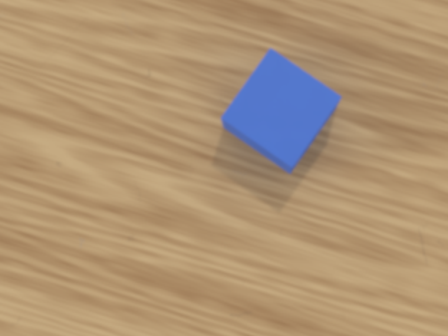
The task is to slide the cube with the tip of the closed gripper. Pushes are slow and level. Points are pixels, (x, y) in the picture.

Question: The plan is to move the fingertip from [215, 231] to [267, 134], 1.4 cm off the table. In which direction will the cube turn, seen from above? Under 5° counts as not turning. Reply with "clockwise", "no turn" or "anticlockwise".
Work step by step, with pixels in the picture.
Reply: In the picture, it goes mostly up.
The center of mass is at [280, 112].
The push's line passes through the center of mass.
Pushing up, through the center of mass, slides it with almost no turn.
Answer: no turn
